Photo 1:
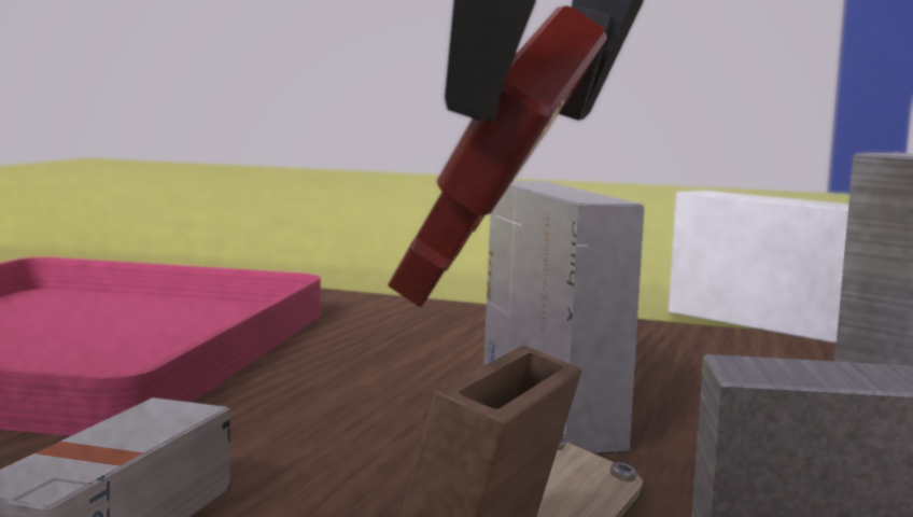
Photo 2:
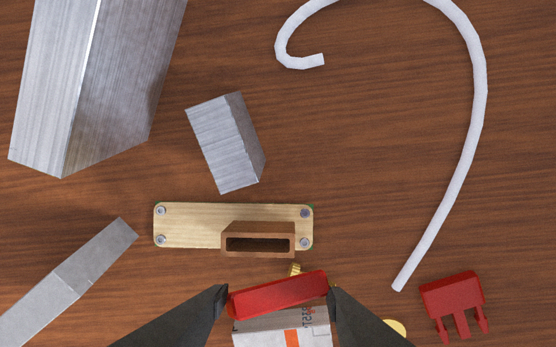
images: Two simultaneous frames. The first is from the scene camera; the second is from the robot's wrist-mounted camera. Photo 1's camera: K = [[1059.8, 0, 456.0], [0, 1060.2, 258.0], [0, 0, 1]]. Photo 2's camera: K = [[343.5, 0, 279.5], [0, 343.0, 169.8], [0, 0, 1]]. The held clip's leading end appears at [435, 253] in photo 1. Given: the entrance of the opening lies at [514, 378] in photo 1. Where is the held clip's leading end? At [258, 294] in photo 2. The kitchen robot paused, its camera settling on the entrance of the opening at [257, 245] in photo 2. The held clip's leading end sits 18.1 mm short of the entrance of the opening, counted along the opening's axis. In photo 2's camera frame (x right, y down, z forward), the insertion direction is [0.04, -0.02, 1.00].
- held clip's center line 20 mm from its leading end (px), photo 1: [482, 176]
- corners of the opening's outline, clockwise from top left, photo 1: [455, 392], [530, 352], [565, 366], [496, 410]
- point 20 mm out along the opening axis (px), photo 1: [544, 280]
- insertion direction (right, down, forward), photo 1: [-0.26, 0.94, 0.24]
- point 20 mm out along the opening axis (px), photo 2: [253, 254]
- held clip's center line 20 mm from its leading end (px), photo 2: [267, 294]
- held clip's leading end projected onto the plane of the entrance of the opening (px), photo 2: [261, 282]
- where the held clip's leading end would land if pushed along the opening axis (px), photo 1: [412, 340]
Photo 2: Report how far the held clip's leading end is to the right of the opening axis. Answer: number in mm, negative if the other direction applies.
8.8
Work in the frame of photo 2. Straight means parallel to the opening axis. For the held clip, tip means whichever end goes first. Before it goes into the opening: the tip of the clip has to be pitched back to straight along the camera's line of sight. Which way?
Toward the lens
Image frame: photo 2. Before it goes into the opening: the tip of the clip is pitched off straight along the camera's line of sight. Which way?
Away from the lens
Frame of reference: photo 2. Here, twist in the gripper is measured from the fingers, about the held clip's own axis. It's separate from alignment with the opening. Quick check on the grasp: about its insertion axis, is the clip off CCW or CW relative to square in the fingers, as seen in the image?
CCW
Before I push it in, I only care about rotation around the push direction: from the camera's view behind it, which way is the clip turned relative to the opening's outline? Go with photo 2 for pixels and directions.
Counterclockwise
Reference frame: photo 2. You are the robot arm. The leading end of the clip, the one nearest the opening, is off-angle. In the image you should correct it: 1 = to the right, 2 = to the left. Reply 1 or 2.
1
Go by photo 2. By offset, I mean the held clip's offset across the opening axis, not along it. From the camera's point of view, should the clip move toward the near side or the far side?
Toward the near side.
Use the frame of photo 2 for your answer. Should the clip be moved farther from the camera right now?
No
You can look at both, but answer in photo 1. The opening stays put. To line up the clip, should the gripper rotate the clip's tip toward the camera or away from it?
Rotate the tip 23° toward the camera.
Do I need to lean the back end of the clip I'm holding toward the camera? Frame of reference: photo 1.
No.
